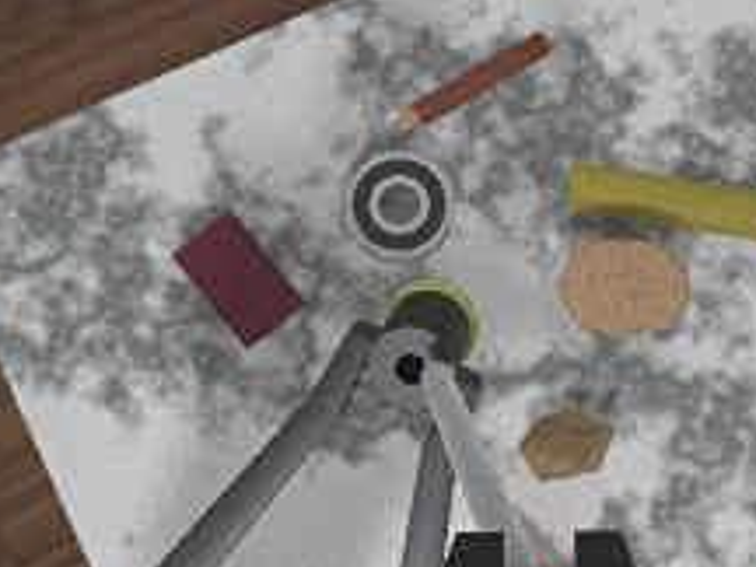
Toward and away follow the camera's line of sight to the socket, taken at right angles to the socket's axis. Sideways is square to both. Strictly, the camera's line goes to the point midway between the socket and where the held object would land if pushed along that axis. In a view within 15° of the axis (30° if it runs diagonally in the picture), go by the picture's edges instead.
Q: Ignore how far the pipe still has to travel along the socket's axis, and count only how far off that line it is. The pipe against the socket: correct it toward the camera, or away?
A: away
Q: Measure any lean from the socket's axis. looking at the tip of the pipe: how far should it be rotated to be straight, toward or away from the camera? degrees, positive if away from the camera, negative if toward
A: -11°
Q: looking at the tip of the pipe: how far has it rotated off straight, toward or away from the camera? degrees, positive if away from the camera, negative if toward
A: +11°
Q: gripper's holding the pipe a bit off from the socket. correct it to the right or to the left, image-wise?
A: to the left
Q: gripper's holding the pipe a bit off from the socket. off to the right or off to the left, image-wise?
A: to the right
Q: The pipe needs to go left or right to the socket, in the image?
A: Left
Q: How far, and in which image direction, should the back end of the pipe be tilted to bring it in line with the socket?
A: 11° to the left
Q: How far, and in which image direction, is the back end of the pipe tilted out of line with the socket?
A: 11° to the right
